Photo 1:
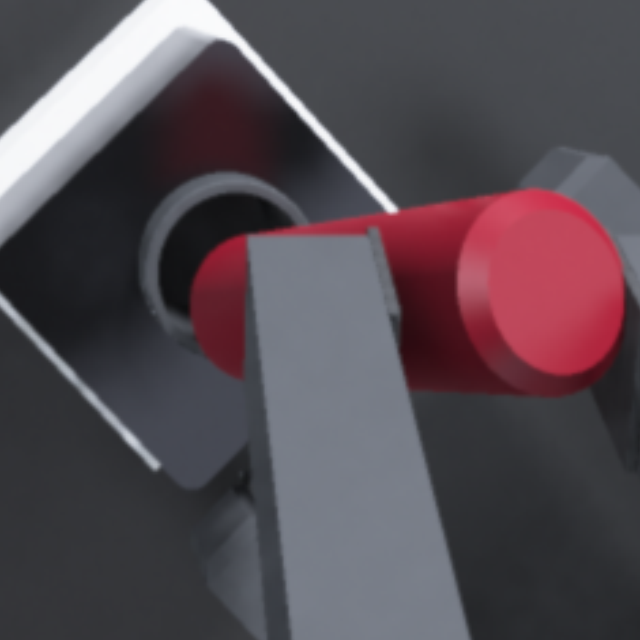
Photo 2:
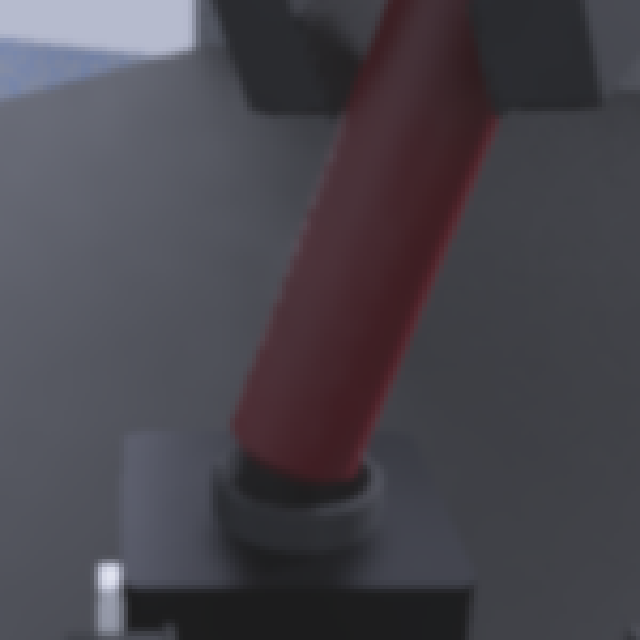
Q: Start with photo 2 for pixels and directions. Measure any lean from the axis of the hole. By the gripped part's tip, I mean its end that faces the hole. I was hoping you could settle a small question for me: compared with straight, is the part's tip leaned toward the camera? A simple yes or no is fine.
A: Yes

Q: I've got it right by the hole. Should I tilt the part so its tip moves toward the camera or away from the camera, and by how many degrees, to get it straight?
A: Tip away from the camera, 6°

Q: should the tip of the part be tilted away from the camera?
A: yes

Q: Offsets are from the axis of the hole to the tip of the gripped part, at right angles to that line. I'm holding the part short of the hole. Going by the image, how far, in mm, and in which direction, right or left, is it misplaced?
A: 1.3 mm, left

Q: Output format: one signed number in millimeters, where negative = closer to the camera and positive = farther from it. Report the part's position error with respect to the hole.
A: -4.0

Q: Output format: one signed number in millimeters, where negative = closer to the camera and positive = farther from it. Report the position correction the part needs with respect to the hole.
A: 4.0

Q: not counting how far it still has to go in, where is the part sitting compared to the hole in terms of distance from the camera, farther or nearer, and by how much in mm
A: nearer, 4.0 mm

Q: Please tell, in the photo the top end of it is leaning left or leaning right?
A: right

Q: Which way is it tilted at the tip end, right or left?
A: left
